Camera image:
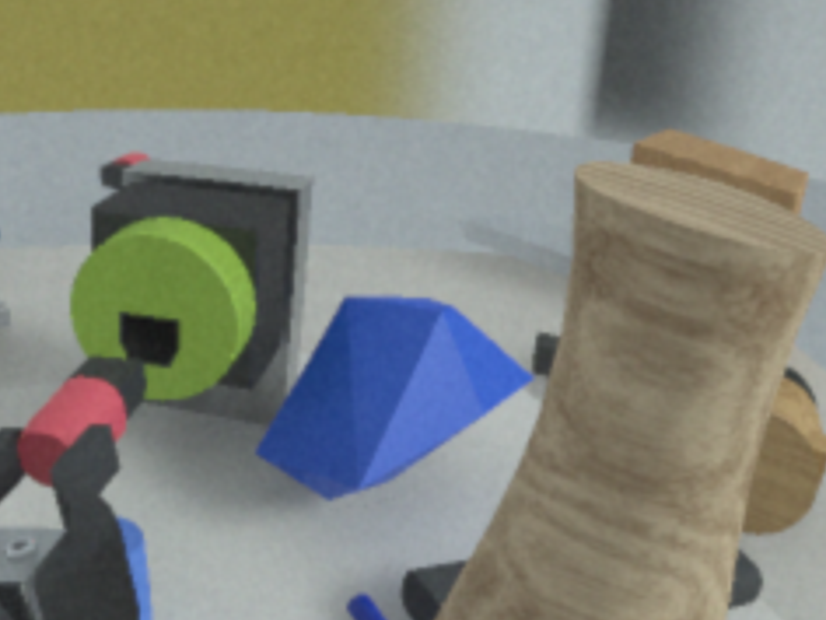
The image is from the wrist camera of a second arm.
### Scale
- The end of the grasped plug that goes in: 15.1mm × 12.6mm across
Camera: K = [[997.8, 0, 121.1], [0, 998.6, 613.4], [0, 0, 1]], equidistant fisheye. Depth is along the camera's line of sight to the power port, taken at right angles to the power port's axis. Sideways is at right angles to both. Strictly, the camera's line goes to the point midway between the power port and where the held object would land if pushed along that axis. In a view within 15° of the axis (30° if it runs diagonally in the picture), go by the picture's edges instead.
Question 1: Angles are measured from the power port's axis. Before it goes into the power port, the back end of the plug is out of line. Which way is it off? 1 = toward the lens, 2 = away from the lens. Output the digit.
2

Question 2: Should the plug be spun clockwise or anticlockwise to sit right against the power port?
clockwise

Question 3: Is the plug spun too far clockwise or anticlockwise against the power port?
anticlockwise

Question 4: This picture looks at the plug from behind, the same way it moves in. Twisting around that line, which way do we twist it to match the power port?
Clockwise.

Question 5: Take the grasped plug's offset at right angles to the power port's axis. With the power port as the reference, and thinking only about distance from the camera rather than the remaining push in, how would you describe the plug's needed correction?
Closer to the camera

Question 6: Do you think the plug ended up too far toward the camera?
No
